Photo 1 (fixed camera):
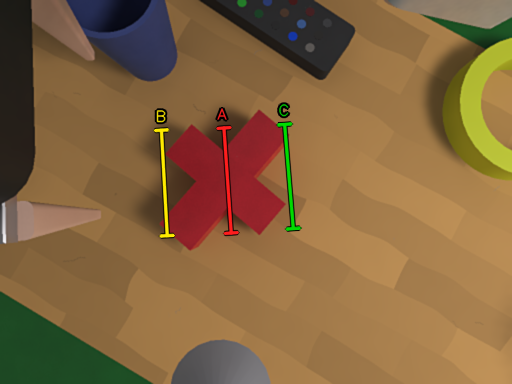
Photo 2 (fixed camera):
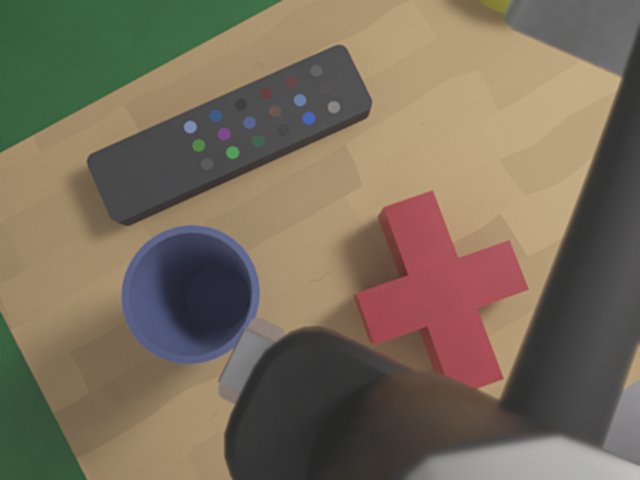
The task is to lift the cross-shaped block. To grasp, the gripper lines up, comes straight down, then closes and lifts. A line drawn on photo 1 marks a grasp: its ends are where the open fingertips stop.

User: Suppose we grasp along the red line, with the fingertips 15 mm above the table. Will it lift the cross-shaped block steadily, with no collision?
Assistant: Yes.
